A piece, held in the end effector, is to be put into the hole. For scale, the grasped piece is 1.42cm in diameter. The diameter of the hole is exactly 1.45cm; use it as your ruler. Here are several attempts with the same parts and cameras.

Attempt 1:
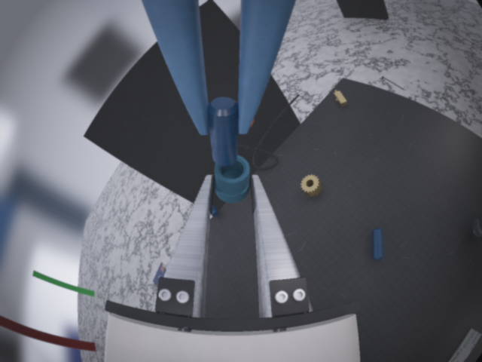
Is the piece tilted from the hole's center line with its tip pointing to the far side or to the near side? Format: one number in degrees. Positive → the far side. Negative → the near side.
0.0

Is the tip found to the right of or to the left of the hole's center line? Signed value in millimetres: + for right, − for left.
-4

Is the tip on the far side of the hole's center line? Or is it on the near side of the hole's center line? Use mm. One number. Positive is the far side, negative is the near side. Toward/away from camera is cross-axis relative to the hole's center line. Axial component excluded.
+2
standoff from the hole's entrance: 7 mm

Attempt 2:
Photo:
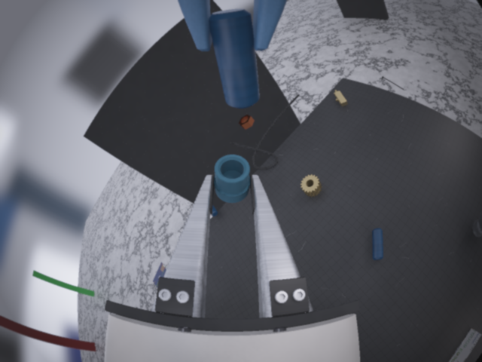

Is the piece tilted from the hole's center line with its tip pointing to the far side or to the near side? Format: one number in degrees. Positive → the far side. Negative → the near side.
0.0

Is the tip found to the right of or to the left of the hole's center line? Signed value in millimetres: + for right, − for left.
+5

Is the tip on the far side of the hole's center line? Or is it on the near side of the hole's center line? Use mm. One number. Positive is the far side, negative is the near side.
0
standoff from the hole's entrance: 47 mm

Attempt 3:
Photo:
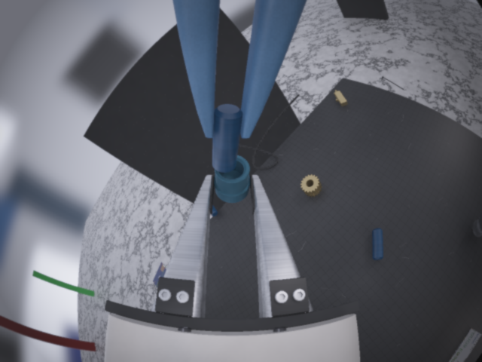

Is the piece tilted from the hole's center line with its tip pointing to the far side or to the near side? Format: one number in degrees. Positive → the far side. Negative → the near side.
-9.2

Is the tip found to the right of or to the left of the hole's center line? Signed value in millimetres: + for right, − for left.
-5

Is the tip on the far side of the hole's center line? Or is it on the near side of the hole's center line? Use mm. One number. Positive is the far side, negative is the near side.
0
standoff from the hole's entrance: 1 mm

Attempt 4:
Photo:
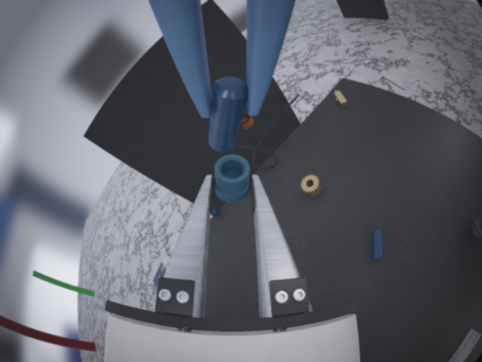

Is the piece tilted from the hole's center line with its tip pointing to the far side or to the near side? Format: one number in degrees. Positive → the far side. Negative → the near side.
+8.0

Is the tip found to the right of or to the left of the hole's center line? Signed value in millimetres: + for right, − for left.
-6

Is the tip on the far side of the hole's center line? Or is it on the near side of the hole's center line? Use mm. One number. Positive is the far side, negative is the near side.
+1
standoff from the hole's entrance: 20 mm

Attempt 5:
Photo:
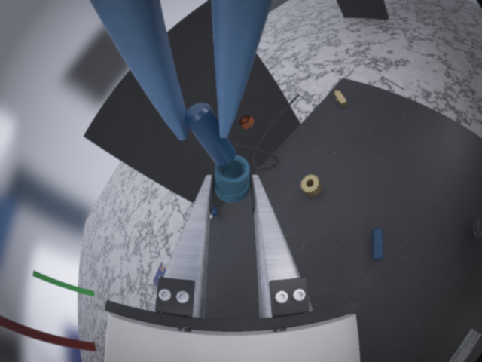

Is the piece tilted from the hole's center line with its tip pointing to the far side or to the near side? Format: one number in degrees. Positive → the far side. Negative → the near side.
-1.8

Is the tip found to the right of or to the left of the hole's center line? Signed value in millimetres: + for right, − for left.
-4

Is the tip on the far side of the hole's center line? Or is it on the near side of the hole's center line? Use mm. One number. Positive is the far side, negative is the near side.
+4
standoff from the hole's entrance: 4 mm

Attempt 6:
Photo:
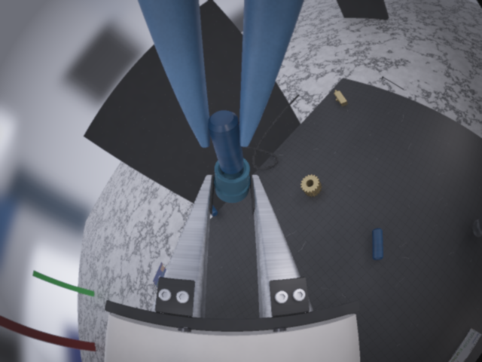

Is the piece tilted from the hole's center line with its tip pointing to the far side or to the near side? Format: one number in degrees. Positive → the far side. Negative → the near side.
+3.5

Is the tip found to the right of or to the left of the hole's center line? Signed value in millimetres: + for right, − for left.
0

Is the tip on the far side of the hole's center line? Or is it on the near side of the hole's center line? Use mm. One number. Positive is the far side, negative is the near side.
0
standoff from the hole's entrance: 2 mm

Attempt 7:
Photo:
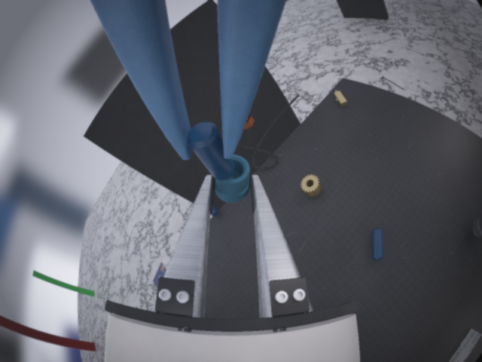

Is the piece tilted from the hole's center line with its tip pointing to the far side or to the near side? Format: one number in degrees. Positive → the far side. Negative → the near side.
+9.7

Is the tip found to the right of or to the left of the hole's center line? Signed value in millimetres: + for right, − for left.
-5

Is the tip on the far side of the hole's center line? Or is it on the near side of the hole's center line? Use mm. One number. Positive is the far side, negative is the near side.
-3
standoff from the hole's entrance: 2 mm
